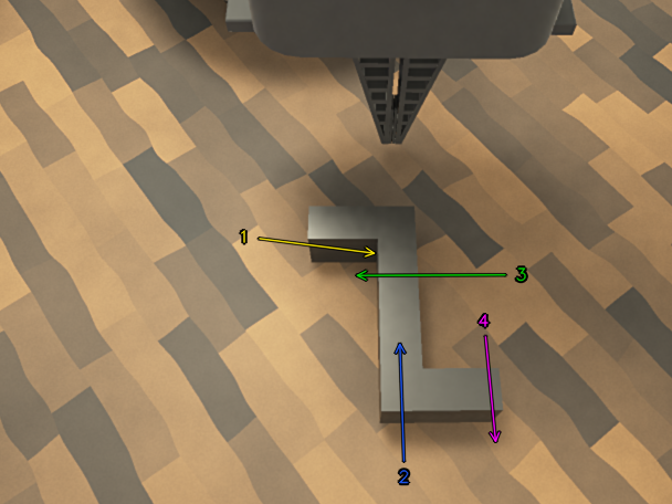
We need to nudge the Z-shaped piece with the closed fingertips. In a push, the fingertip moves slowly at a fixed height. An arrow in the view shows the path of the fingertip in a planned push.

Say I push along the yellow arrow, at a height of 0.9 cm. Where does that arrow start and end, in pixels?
From (259, 238) to (374, 253)

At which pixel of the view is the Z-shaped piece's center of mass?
(397, 310)

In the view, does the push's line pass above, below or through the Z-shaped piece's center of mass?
Above it

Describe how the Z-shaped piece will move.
It slides, and turns clockwise by about 20° (seen from above).
